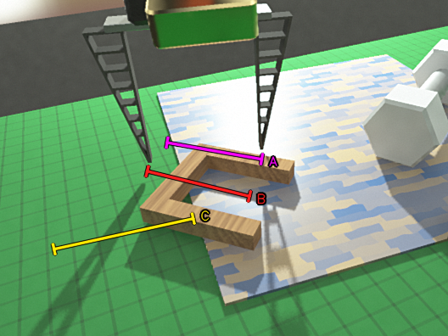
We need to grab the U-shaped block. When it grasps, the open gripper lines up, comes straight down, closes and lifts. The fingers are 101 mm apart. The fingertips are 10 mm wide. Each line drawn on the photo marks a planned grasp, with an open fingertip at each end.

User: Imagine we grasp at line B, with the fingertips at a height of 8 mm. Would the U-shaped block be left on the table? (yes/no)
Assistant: no
